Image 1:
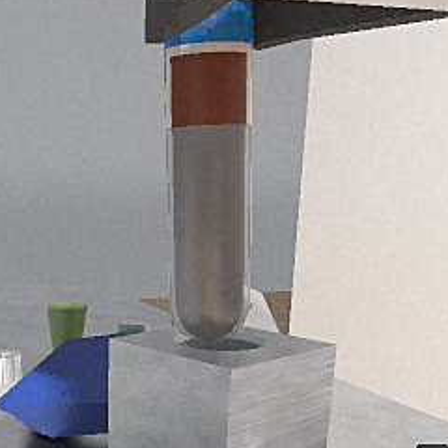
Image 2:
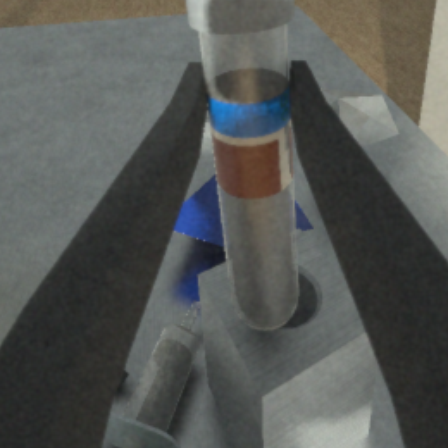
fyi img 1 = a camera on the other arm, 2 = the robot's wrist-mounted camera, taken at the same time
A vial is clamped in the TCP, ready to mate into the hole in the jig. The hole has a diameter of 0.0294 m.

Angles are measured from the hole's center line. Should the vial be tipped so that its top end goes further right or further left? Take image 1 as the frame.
right

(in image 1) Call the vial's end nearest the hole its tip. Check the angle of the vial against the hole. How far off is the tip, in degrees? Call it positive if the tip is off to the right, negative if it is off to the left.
+3°

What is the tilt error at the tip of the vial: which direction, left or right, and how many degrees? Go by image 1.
Right, 3°

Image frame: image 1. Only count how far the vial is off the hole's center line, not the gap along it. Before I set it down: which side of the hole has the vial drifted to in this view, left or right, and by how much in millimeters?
Left, 3.5 millimeters

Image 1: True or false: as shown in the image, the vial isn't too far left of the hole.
False

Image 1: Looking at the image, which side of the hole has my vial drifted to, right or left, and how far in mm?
Left, 3.5 mm

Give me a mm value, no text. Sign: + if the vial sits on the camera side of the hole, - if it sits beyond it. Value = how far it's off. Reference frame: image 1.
13.8

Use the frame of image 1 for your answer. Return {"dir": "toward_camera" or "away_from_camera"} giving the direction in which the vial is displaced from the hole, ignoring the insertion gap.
{"dir": "toward_camera"}
